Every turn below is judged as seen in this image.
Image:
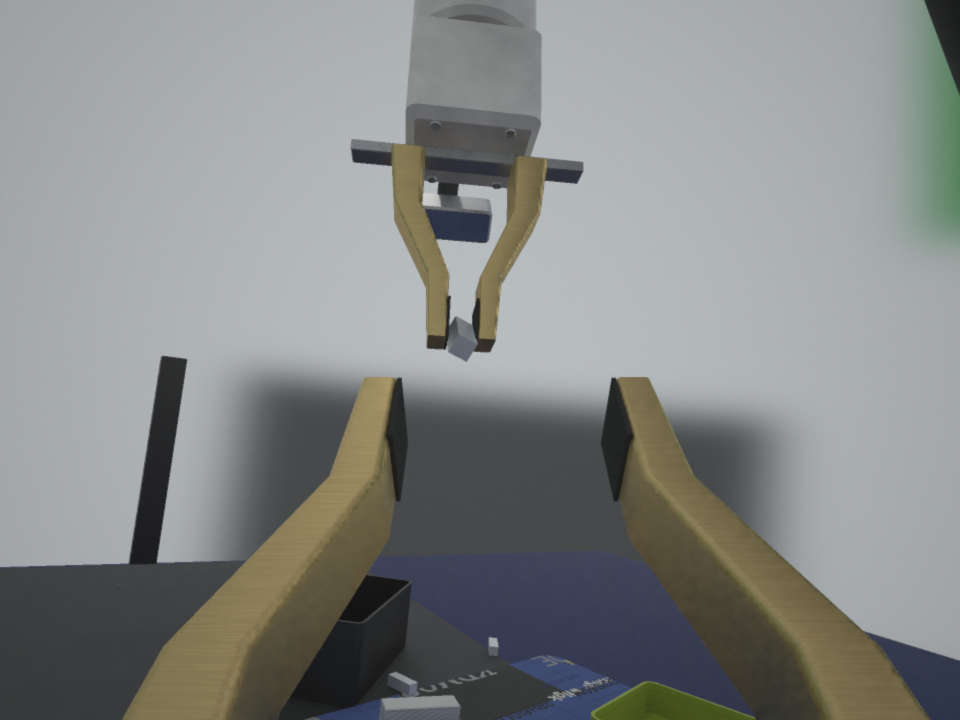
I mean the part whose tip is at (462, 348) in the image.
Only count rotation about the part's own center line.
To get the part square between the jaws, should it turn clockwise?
no

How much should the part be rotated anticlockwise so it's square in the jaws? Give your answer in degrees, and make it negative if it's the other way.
25
